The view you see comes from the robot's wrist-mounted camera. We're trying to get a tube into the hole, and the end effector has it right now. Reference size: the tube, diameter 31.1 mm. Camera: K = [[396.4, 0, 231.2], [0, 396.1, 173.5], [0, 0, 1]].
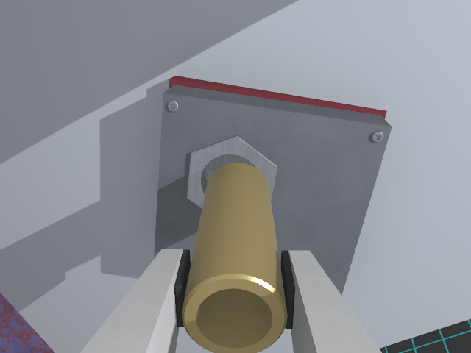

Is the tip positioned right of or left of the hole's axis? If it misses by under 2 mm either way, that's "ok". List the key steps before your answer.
Tip at (237, 191), hole at (230, 183)
Gap along the axis ≈ 10.5 mm
Pushed straight in, it lands at (239, 183)
Its miss has a component of 8.4 px right
Scale that way ≈ 1.93 px/mm
Offset = 8.4 / 1.93 = 4.4 mm
Final answer: right
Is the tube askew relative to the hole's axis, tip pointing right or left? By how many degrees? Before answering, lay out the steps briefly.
Tip at (237, 191)
50 mm back along its center line: (236, 248)
If it were straight, that would be at (226, 247)
The difference has a component of 9.7 px right
At about 2.65 px/mm, that's 9.7 / 2.65 = 3.7 mm
Its rear end leans asin(3.7 / 50) = 4° that way, so its tip points left
Final answer: left, 4 degrees
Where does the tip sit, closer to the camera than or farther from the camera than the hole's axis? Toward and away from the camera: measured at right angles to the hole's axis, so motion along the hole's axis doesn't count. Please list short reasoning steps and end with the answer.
Tip at (237, 191), hole at (230, 183)
Gap along the axis ≈ 10.5 mm
Pushed straight in, it lands at (239, 183)
Its miss has a component of 1.7 px closer to the camera
Scale that way ≈ 1.75 px/mm
Offset = 1.7 / 1.75 = 1.0 mm
Final answer: closer
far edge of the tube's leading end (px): (231, 218)
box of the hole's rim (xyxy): [200, 154, 261, 209]
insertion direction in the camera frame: [0.10, -0.38, 0.92]
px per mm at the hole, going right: 1.9
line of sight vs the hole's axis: 25 degrees
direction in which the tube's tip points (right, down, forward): [0.02, -0.39, 0.92]
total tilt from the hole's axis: 4 degrees
